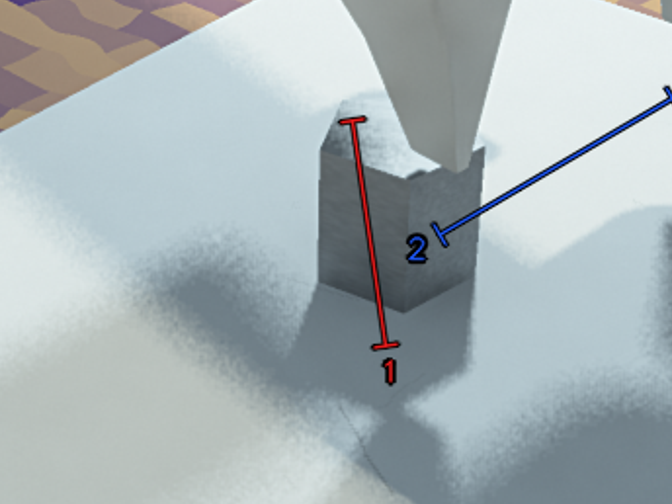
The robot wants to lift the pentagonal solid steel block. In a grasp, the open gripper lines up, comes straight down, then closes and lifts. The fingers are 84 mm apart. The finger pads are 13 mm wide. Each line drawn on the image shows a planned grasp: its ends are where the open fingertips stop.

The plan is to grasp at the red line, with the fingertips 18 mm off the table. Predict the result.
It's held firmly, and lifts cleanly.
